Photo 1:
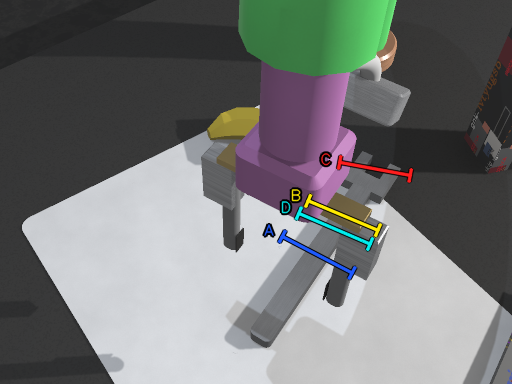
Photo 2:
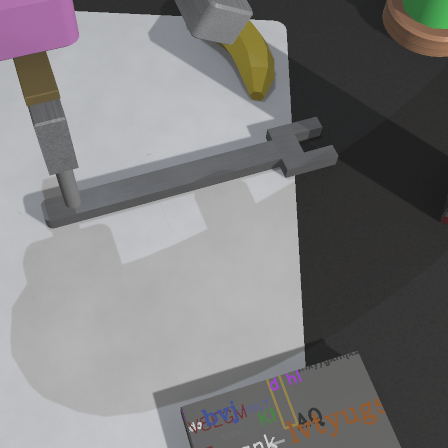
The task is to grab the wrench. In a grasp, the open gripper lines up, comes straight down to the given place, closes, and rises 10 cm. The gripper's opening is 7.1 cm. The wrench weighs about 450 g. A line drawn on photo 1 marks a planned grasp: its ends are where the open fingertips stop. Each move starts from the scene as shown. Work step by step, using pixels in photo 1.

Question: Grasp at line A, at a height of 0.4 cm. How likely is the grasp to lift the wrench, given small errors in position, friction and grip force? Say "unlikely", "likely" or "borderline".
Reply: Open fingertips: (282, 236) and (352, 272)
Way in: clear.
The fingers overlap it by 0.8 cm from their tips.
Width at the pads: 1.9 cm
Once gripped, the pads press on it head-on.
Weight: about 450 g
Center of mass: (332, 233), 2.6 cm horizontally from the middle of where it's gripped
The pads can hold that.
Answer: likely

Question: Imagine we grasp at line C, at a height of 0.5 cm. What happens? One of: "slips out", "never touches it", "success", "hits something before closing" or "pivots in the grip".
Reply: Open fingertips: (339, 162) and (410, 175)
Way in: clear.
The fingers overlap it by 0.6 cm from their tips.
Width at the pads: 4.6 cm
Once gripped, the pads press on it about 10° from head-on.
Weight: about 450 g
Center of mass: (332, 233), 9.6 cm horizontally from the middle of where it's gripped
That's more twist than the pads can resist.
Answer: pivots in the grip
